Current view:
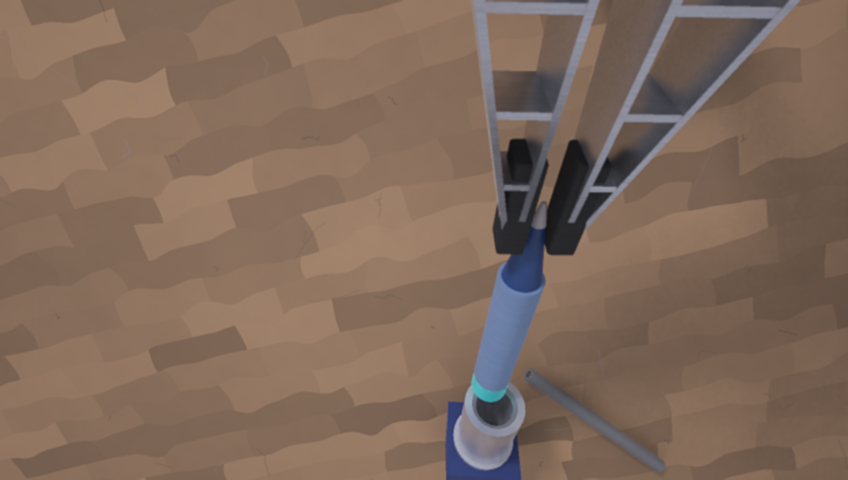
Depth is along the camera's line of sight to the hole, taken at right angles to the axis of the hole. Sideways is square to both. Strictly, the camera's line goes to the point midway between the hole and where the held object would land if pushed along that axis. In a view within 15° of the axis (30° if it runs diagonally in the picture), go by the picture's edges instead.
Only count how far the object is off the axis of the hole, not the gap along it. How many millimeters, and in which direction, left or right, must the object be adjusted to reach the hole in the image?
5 mm, right
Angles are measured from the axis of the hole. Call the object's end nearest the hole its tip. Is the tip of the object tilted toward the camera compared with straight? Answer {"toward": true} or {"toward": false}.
{"toward": true}
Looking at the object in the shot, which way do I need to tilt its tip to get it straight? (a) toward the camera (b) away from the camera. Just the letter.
b
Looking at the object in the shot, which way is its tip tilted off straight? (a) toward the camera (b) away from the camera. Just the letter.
a
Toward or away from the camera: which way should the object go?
Toward the camera
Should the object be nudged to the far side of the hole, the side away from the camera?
No
